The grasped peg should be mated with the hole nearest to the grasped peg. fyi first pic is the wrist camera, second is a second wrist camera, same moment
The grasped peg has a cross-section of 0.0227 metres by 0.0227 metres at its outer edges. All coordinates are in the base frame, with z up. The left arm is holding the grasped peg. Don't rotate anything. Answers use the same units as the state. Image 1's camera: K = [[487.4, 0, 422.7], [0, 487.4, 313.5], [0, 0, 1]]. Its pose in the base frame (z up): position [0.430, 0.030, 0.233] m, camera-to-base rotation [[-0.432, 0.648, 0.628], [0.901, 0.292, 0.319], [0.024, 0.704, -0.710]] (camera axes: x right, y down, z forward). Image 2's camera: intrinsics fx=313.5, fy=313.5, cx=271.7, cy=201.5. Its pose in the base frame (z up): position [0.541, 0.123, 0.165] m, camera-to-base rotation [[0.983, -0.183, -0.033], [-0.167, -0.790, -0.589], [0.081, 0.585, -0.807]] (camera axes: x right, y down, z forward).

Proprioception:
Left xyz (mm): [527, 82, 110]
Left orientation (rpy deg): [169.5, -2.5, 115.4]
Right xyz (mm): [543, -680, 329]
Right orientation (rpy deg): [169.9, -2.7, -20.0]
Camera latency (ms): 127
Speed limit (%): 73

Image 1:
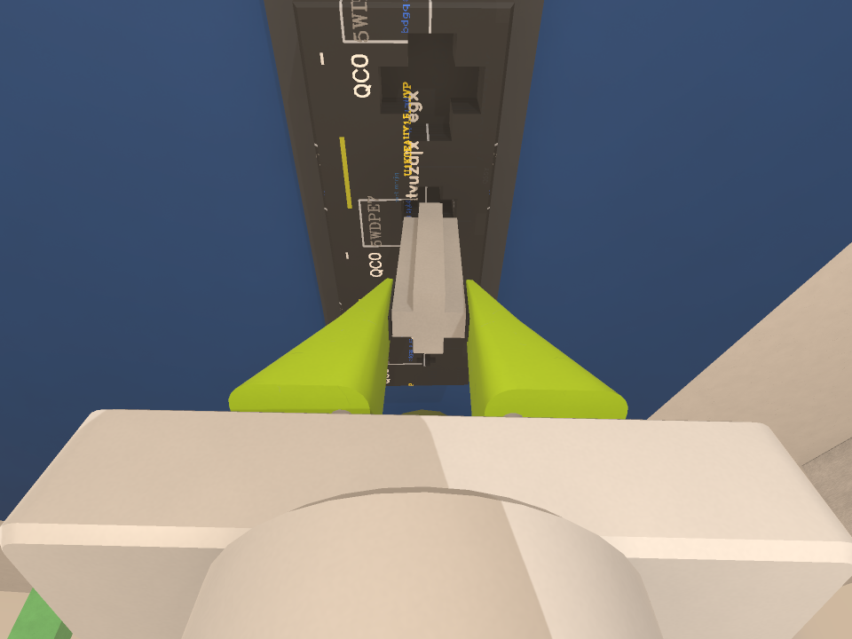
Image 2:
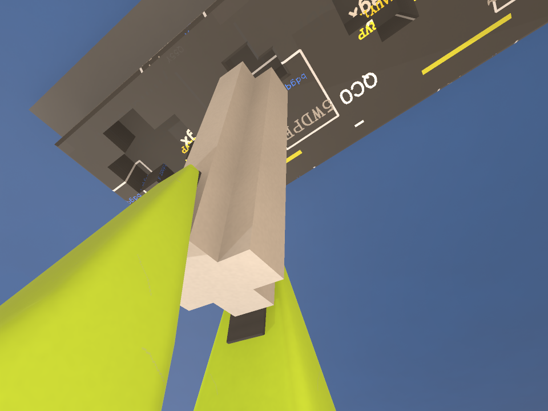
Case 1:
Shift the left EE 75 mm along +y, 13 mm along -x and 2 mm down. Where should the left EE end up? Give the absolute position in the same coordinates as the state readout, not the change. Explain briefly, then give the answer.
Now at [527, 82, 110]
Move by [-13, 75, -2]
x: 527 - 13 = 514
y: 82 + 75 = 157
z: 110 - 2 = 108
=> [514, 157, 108]

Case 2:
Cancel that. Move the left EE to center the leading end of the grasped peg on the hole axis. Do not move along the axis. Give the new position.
[529, 83, 110]
